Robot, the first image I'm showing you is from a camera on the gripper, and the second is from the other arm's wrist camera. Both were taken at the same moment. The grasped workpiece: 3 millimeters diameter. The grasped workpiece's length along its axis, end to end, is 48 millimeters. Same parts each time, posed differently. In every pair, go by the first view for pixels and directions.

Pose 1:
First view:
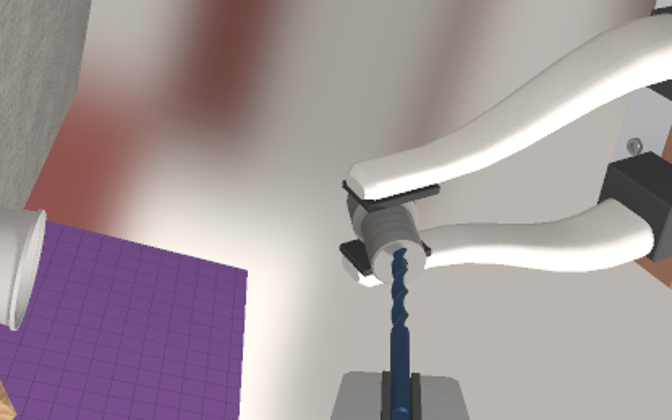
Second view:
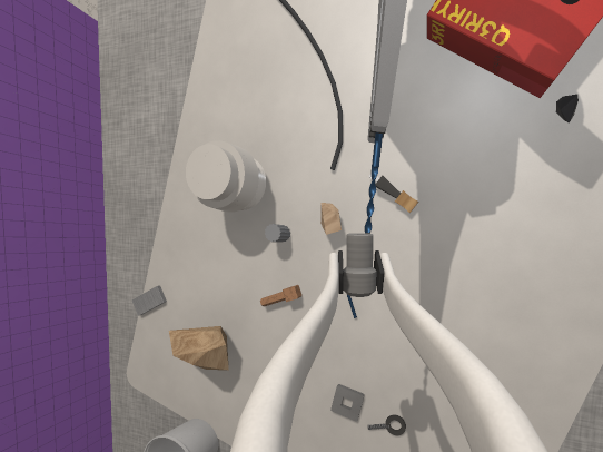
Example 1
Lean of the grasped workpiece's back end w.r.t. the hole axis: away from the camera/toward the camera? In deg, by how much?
toward, 10.3 deg

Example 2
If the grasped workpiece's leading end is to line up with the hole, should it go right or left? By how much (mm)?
left, 1 mm
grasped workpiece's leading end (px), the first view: (399, 252)
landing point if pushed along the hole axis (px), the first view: (399, 251)
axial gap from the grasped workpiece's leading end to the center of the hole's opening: 0 mm

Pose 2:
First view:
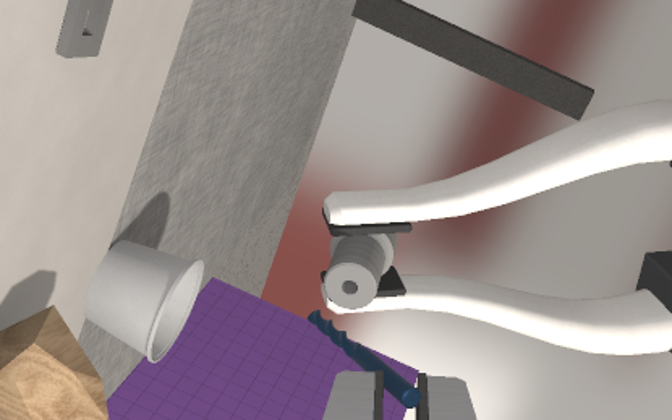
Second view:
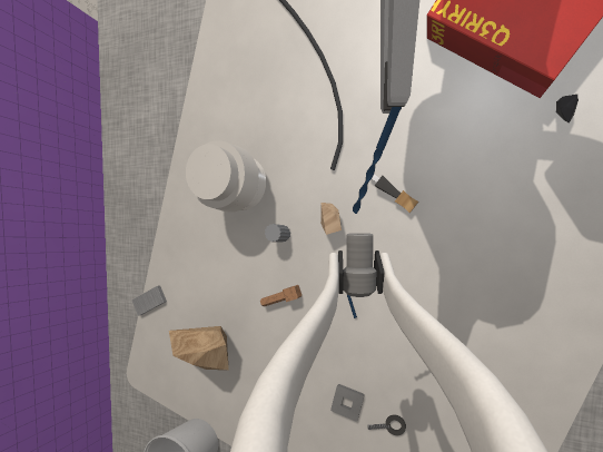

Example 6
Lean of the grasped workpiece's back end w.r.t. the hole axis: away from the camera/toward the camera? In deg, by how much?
toward, 26.2 deg

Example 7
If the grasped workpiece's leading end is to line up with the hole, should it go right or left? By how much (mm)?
right, 5 mm
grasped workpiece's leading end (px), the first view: (313, 315)
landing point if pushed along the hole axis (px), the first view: (322, 292)
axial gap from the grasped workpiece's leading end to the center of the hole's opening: 9 mm

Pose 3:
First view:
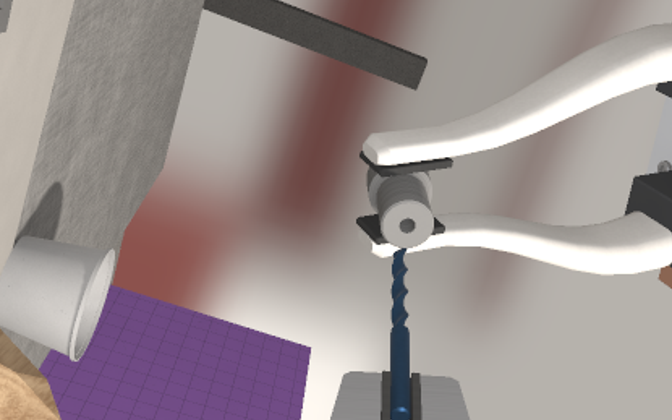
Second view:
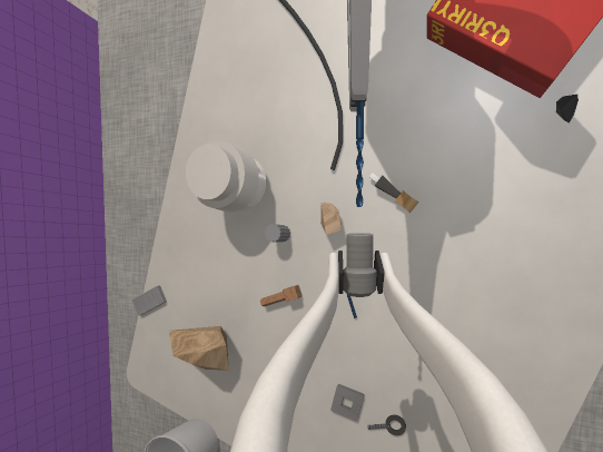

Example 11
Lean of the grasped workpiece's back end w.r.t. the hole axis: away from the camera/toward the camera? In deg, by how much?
toward, 1.3 deg

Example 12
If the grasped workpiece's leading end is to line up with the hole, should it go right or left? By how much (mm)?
right, 2 mm
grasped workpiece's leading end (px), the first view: (399, 252)
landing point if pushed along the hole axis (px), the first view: (395, 226)
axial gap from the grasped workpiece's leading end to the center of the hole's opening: 11 mm

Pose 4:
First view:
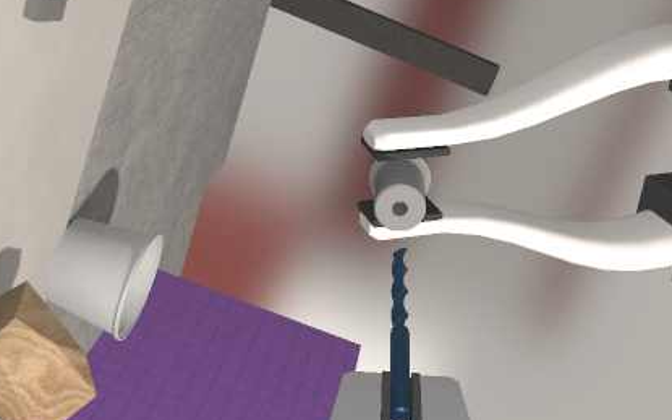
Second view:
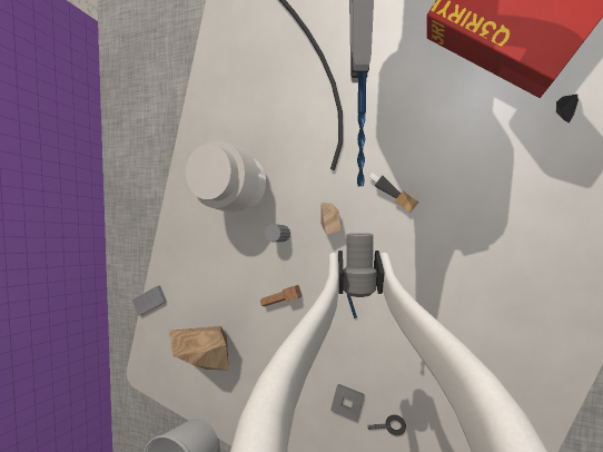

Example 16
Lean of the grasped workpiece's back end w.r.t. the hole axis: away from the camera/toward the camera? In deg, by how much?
0.0 deg

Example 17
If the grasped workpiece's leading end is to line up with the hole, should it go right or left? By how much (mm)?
0 mm
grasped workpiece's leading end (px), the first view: (399, 252)
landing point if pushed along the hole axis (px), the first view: (399, 209)
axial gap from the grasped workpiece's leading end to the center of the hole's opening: 19 mm

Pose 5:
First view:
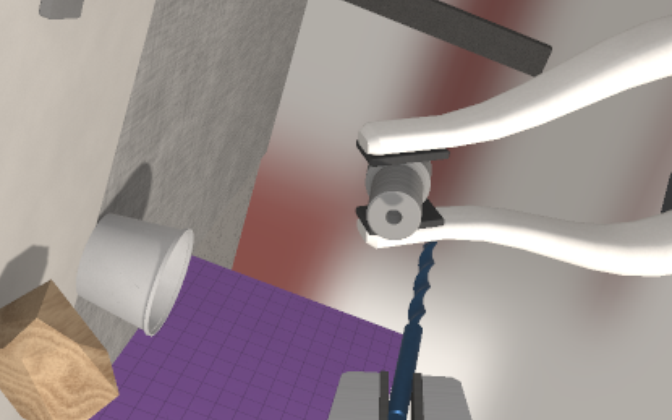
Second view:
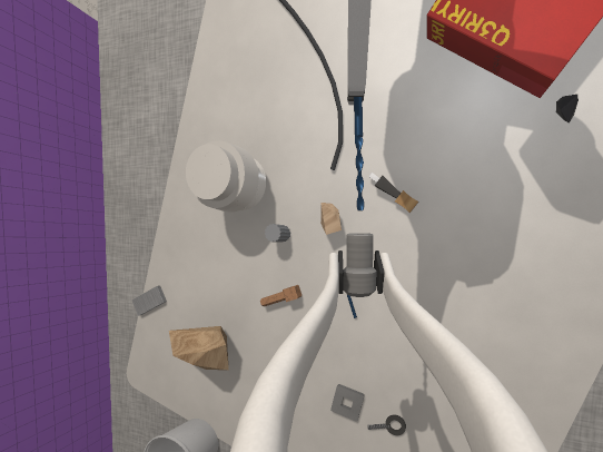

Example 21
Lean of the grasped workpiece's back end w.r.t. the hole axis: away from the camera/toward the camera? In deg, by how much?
away, 1.9 deg

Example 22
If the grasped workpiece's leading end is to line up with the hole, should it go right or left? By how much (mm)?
left, 7 mm
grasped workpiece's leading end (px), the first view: (430, 244)
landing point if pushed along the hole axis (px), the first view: (431, 221)
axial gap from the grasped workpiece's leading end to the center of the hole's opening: 9 mm

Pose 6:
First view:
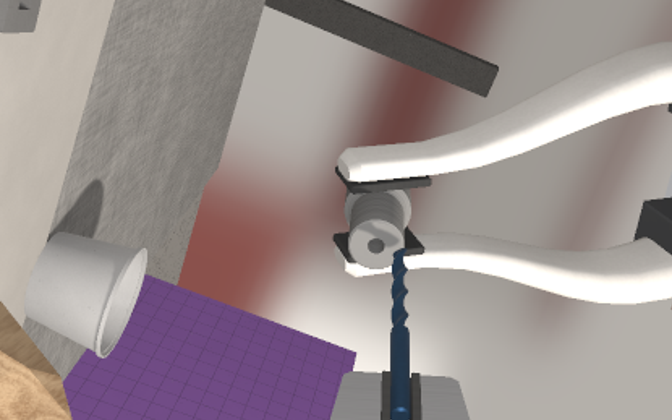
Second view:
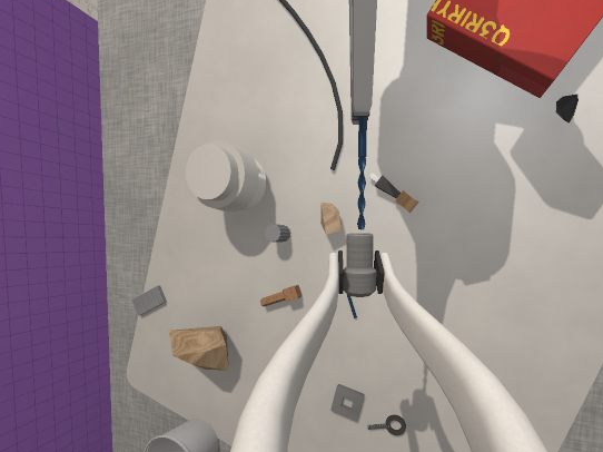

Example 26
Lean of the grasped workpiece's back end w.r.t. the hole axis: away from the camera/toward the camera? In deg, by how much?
0.0 deg

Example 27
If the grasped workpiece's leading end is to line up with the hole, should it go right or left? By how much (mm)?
left, 5 mm
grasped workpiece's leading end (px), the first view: (399, 252)
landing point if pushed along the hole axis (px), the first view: (399, 247)
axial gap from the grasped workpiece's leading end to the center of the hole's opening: 2 mm
